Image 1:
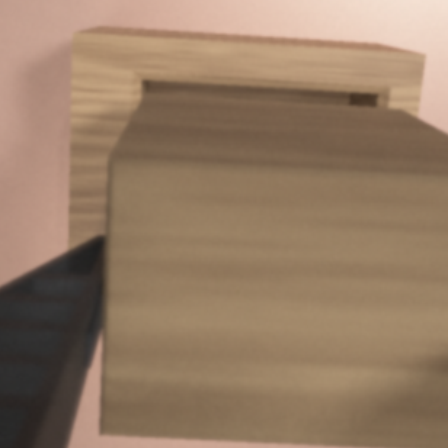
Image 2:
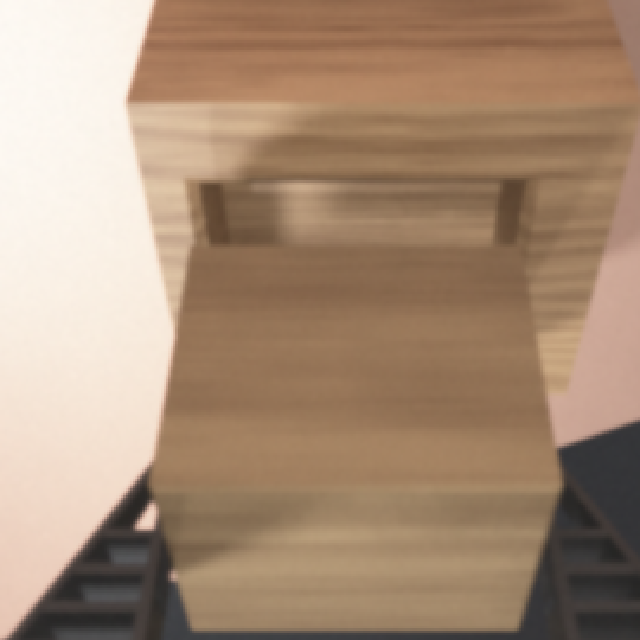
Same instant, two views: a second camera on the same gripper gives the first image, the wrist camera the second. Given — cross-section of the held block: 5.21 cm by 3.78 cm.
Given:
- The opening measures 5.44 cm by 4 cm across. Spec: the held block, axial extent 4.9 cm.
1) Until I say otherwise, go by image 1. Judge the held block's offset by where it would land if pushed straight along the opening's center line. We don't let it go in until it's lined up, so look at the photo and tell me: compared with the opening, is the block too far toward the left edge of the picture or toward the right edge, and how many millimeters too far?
Toward the right edge, 1 mm
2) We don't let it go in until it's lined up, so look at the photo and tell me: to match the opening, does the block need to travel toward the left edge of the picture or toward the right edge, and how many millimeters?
Toward the left edge, 1 mm
